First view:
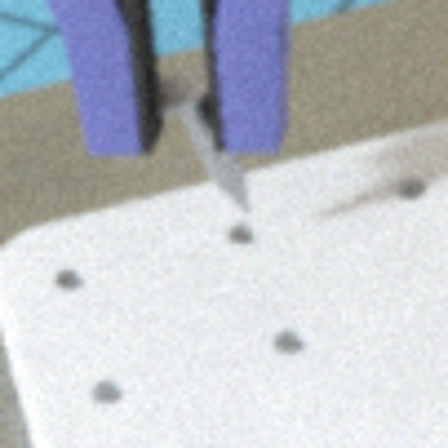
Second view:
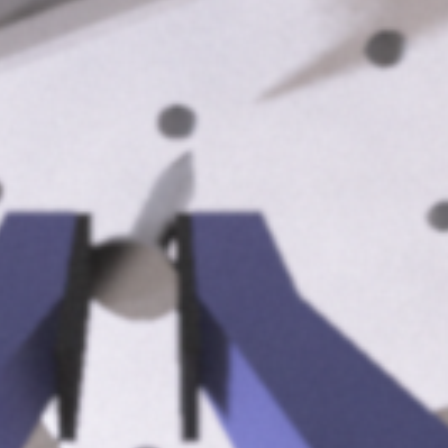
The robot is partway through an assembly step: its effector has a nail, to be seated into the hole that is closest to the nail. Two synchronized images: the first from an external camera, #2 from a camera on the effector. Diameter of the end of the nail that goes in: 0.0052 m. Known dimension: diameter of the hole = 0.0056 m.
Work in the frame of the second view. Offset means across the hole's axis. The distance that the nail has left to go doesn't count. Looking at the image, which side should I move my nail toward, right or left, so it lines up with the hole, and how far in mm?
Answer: Left, 1.6 mm
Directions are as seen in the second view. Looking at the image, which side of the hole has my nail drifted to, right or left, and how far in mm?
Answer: Right, 1.6 mm
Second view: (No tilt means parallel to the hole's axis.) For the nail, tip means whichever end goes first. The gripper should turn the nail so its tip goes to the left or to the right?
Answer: So the tip goes to the left.
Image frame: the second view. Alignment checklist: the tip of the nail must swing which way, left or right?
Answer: left
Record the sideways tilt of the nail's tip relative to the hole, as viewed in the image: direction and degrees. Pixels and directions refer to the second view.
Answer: Right, 16.0°
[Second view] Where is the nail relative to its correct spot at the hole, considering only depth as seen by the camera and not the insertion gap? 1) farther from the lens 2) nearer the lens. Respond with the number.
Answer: 1
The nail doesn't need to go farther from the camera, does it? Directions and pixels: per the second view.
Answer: No, it doesn't.
